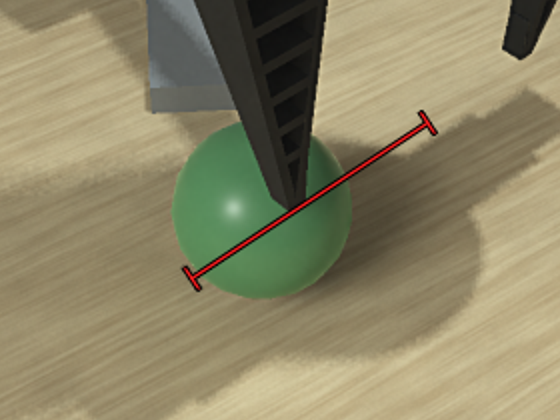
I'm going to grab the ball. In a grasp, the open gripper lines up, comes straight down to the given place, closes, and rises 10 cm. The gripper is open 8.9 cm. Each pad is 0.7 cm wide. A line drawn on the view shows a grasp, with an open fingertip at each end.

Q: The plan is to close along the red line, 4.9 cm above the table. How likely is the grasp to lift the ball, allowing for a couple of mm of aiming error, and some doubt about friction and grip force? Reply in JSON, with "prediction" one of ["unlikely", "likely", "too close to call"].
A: {"prediction": "unlikely"}
